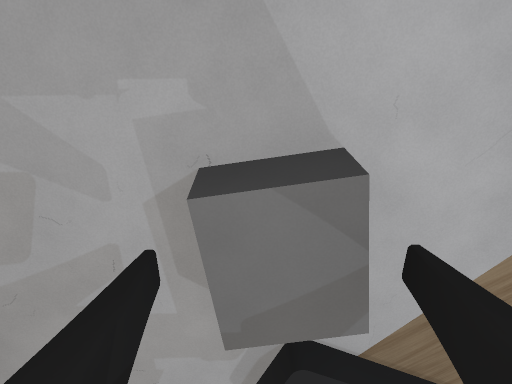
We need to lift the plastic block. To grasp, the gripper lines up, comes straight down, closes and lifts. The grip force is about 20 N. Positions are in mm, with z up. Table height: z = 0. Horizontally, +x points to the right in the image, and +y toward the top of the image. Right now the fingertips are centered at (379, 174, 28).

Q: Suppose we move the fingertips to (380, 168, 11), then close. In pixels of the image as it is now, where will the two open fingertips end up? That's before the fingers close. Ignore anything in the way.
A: (173, 251) and (383, 247)

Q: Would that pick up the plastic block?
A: Yes.
